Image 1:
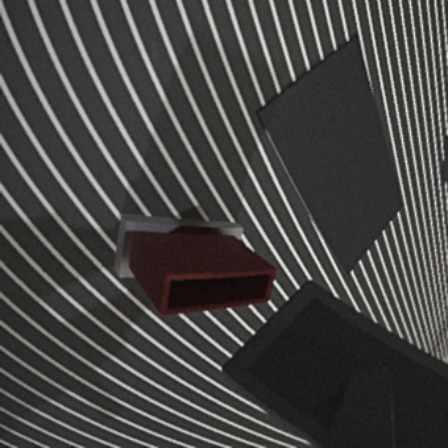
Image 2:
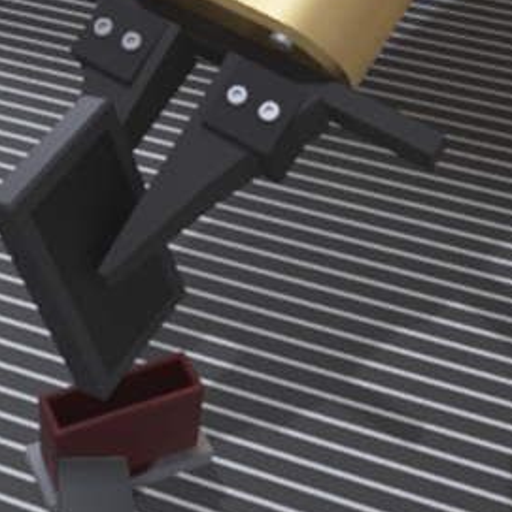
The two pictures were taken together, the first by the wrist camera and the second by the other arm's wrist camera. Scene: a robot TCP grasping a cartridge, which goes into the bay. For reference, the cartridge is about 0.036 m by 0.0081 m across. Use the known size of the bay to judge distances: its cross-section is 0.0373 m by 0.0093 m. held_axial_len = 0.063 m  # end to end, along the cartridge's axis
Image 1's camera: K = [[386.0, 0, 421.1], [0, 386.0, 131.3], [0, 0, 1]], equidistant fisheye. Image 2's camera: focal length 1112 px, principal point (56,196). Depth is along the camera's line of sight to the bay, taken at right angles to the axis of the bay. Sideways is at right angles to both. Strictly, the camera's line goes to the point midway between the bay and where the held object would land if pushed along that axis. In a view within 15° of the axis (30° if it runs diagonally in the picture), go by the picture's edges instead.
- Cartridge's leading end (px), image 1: (266,326)
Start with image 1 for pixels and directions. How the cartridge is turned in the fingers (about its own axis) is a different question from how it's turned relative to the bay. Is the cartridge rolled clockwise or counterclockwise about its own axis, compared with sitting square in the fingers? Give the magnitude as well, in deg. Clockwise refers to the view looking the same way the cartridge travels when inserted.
Counterclockwise, 3°
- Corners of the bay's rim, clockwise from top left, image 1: (172,281), (272,274), (266,298), (167,310)
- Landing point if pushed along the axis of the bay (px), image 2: (132,397)
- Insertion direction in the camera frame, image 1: [-0.84, -0.25, 0.48]
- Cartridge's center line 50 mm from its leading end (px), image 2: (67,192)
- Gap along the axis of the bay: 22.1 mm
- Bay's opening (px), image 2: (121,391)
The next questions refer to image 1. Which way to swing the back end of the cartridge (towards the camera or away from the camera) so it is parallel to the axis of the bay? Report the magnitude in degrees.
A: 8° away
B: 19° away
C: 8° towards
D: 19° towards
D
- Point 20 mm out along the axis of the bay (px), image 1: (264,328)
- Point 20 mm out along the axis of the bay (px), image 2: (123,342)
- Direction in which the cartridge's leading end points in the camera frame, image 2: [0.33, 0.73, 0.60]
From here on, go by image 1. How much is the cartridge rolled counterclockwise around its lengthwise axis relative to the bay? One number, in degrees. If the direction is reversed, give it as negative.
32
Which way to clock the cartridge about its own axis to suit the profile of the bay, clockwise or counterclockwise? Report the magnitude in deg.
Clockwise, 32°
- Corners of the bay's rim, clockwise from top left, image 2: (47,399), (179,357), (195,384), (60,427)
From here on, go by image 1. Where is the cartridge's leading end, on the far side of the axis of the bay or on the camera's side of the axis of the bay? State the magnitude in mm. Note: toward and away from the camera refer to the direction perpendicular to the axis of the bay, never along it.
Camera's side, 3.1 mm
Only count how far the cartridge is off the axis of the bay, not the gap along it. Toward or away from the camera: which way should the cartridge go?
Away from the camera
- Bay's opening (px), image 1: (223,291)
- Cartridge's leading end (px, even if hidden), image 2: (135,342)
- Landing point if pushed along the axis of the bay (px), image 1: (220,284)
